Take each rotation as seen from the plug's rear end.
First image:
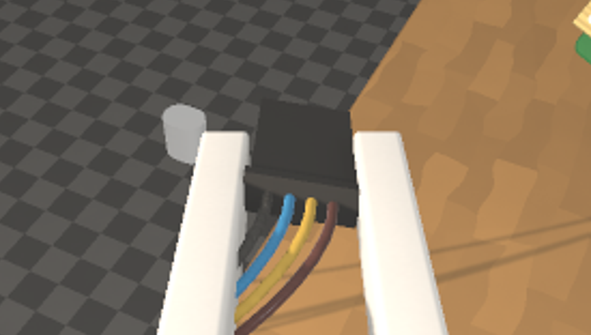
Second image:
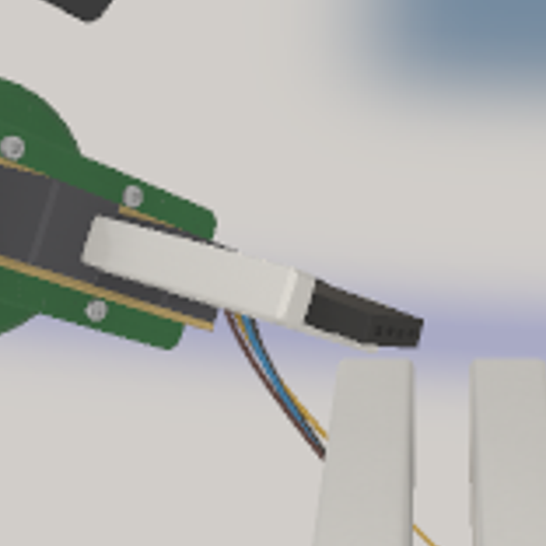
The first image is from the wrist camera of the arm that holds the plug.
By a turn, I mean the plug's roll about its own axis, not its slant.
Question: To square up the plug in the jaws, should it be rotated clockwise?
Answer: No
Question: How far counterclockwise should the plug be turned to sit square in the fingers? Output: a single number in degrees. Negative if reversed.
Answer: 10
